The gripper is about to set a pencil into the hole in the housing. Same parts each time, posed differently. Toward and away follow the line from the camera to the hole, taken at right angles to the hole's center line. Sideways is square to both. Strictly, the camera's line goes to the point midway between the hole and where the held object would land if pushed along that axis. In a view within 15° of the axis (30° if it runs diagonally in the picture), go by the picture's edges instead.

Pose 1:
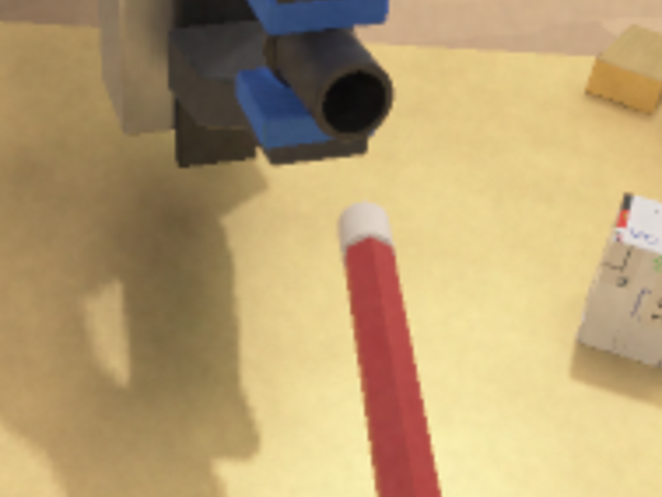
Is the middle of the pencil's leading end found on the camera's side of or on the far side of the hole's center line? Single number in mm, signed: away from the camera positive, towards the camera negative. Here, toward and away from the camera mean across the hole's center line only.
1.2
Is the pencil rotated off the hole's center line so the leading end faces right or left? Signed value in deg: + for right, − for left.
11.6
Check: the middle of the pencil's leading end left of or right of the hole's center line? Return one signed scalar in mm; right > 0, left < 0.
-10.4
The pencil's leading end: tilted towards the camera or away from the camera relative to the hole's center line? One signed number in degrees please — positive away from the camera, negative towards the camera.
8.5
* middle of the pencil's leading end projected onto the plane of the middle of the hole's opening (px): x=310, y=143

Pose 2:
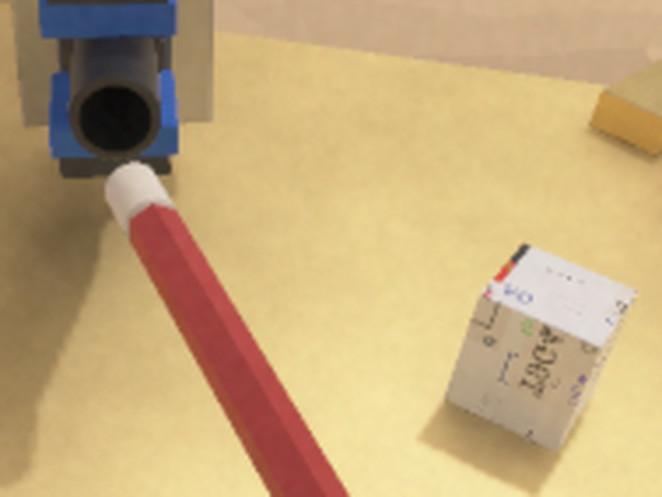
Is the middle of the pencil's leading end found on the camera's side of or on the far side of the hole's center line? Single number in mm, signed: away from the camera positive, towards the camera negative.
2.1
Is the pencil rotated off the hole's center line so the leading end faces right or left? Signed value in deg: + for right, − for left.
-17.1
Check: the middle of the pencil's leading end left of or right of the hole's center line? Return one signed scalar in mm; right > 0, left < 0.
1.8
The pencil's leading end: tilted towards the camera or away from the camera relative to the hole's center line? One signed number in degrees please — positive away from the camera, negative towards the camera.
-4.9
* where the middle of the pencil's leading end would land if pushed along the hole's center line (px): x=126, y=131

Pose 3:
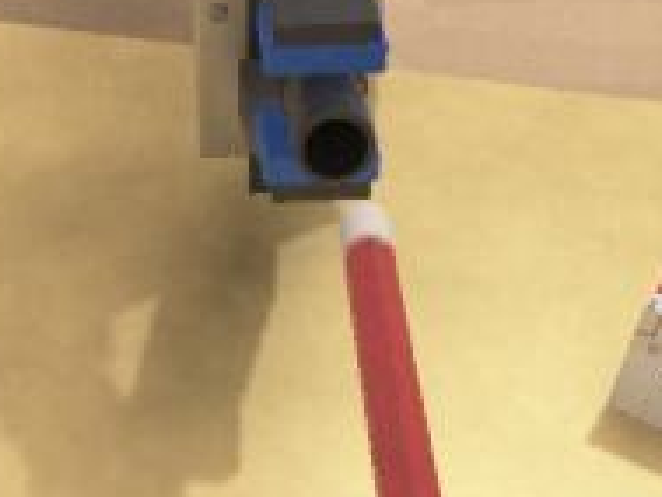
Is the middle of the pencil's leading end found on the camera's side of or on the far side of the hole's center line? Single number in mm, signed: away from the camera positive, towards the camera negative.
-1.1
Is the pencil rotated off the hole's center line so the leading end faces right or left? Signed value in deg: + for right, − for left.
2.0
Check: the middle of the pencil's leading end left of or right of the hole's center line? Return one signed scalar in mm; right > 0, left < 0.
1.7
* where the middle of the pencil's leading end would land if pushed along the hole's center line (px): x=343, y=140

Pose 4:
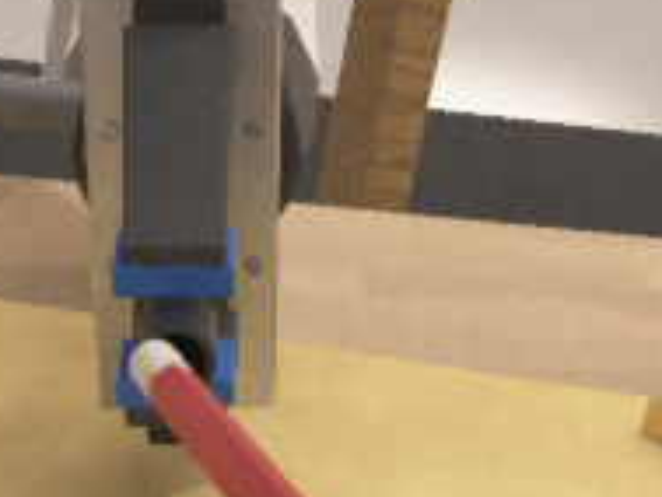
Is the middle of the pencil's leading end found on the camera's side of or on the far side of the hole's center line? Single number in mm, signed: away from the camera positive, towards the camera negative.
-5.0
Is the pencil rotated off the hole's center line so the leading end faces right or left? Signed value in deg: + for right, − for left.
-19.3
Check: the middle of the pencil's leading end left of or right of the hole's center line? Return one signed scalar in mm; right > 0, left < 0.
-4.1
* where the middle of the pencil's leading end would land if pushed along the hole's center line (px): x=154, y=335

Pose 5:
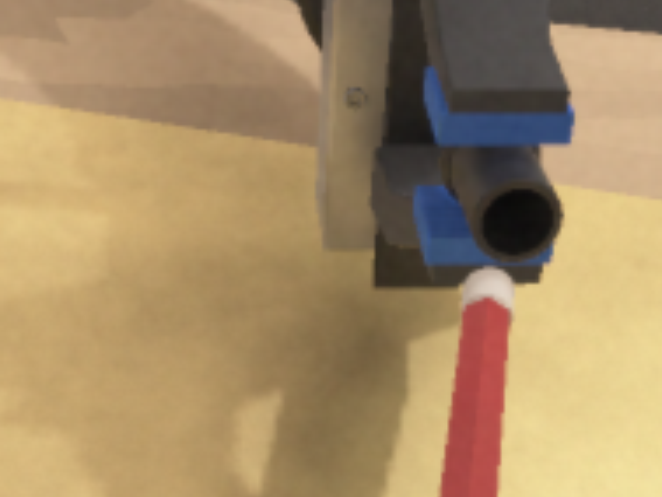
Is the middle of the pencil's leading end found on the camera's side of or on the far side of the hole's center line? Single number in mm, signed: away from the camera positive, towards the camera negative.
7.9
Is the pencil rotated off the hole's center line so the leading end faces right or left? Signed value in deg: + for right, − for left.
10.5
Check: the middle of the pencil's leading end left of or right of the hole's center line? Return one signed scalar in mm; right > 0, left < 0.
-8.3
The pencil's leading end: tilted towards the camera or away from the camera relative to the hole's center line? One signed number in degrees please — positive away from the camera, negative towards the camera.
5.8
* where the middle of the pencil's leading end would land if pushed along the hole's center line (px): x=486, y=281

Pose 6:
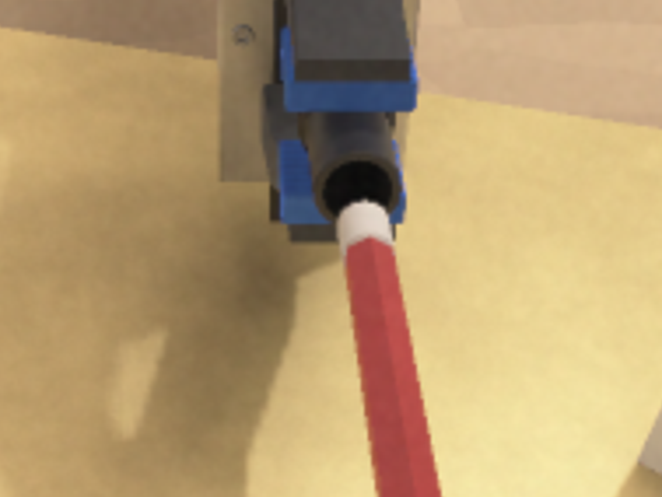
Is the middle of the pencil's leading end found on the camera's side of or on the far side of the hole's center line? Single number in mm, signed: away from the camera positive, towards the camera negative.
0.0
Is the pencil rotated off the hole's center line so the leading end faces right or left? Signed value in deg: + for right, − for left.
0.0
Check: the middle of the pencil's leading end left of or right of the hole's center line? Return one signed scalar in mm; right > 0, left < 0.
0.0
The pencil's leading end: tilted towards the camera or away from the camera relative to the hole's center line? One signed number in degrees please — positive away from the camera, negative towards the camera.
0.0
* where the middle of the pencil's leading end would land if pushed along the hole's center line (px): x=357, y=192

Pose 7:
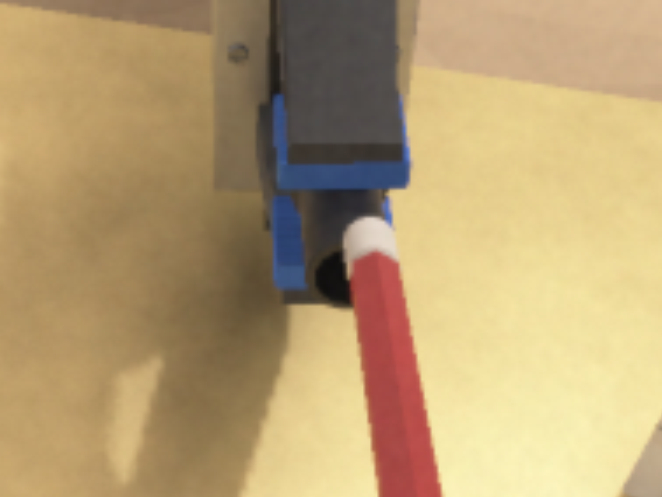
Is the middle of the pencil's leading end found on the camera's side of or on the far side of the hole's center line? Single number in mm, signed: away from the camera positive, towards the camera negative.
-9.6
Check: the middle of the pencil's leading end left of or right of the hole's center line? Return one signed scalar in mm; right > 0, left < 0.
4.0
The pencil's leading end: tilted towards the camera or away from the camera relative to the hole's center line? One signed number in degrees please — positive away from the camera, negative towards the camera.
7.8
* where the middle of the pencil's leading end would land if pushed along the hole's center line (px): x=367, y=228

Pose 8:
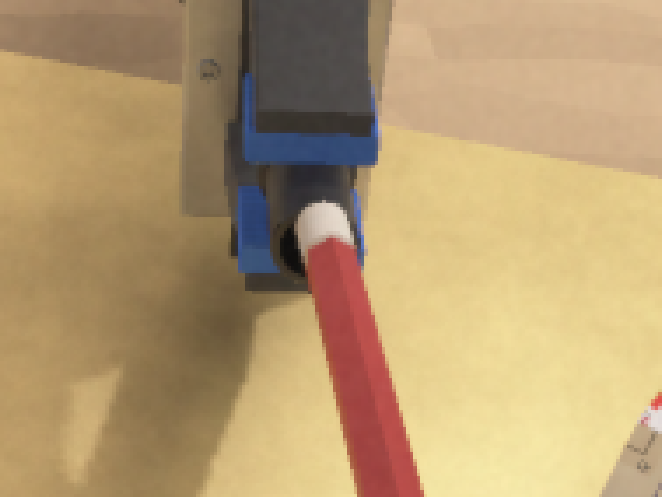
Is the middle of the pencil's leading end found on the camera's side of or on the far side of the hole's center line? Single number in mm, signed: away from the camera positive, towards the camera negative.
-5.4
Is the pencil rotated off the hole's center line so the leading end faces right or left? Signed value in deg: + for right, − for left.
-3.8
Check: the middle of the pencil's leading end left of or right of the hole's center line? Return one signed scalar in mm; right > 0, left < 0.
1.4
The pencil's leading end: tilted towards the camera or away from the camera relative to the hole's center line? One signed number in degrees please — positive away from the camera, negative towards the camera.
-0.6
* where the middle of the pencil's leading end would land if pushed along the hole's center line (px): x=320, y=217
